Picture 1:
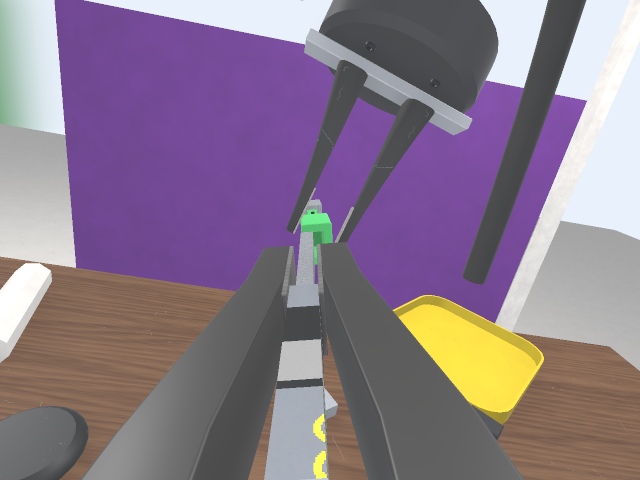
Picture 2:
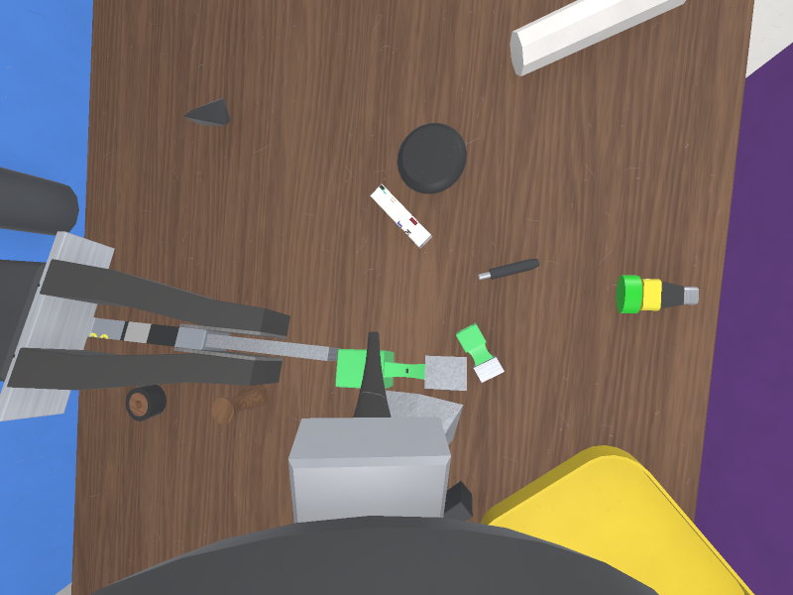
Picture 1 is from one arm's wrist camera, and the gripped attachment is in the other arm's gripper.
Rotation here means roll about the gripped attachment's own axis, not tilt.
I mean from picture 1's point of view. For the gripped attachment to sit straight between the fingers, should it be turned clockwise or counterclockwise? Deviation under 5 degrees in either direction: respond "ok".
clockwise
